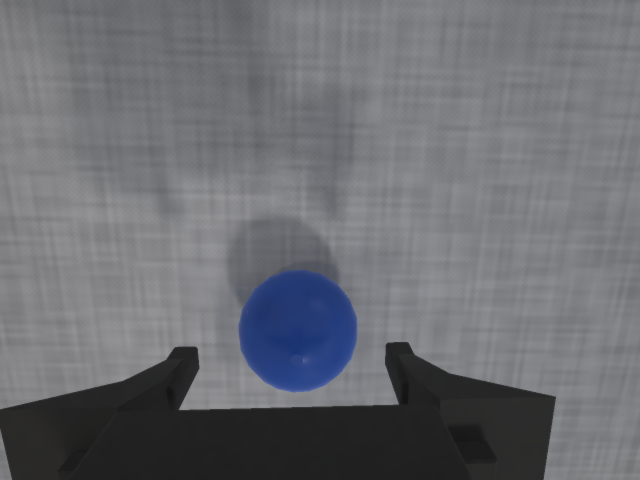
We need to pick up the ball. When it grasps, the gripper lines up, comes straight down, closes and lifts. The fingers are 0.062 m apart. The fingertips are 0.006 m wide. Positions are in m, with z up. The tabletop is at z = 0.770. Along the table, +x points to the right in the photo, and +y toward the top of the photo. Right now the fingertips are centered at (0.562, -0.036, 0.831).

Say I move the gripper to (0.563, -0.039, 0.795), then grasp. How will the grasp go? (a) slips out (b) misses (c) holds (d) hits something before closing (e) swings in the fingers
c

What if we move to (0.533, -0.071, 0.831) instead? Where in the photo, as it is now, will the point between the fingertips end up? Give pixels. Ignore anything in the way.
(212, 447)

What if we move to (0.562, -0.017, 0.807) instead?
(294, 278)

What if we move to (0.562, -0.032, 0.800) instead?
(295, 308)

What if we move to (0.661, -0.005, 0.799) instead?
(543, 240)
